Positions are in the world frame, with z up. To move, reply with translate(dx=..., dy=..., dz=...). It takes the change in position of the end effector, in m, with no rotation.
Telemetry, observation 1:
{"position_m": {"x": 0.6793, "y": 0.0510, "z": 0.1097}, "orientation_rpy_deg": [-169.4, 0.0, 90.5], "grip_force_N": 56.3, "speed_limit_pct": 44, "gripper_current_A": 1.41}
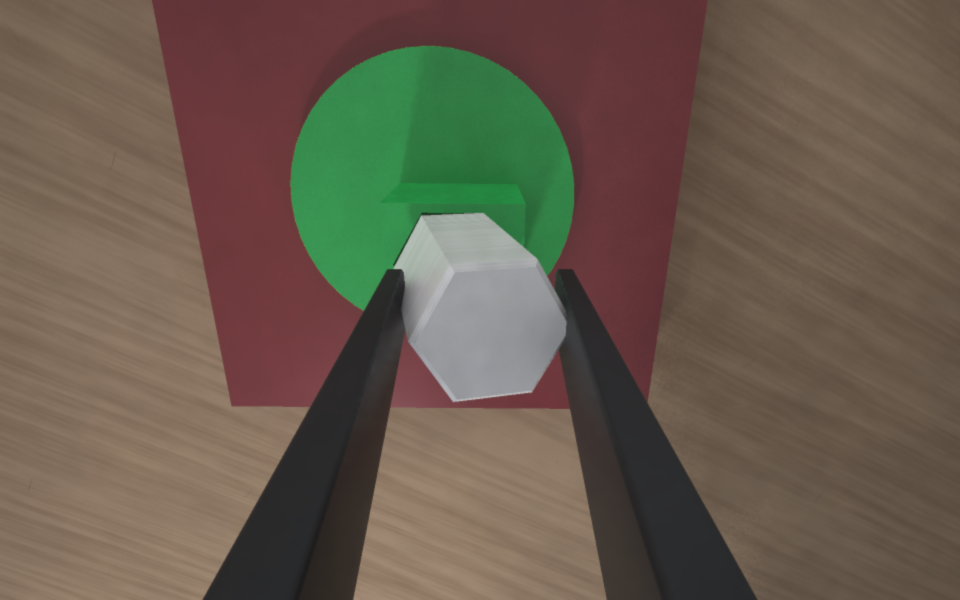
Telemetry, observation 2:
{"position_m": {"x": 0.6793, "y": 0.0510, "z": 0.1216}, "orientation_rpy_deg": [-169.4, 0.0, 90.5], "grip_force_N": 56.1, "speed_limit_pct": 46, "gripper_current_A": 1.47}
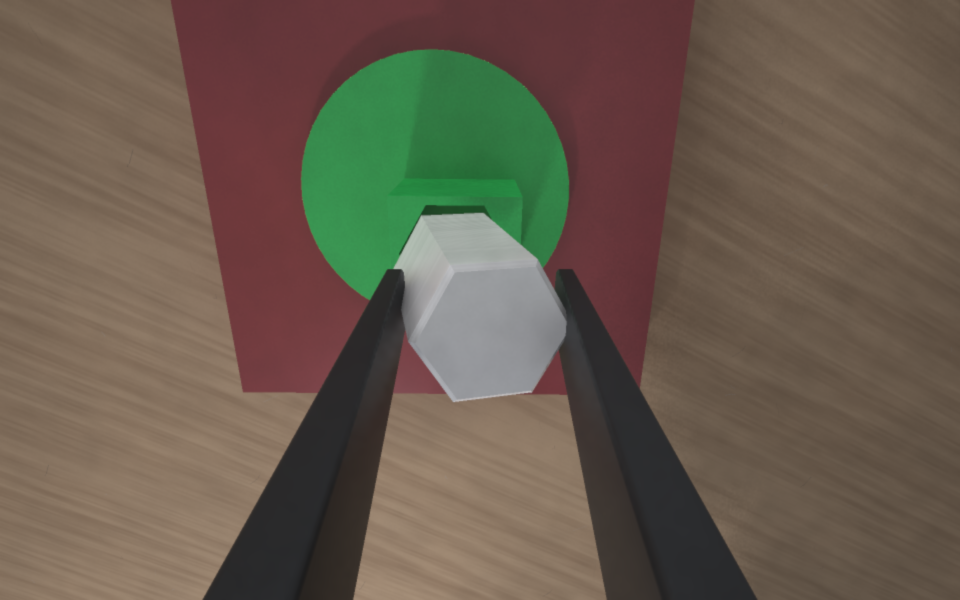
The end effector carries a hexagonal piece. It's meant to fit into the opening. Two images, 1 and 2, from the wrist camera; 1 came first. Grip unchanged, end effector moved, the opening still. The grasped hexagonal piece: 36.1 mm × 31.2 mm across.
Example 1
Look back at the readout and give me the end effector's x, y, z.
{"x": 0.6793, "y": 0.0510, "z": 0.1216}
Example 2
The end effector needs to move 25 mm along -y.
translate(dx=0.0000, dy=-0.0250, dz=0.0000)
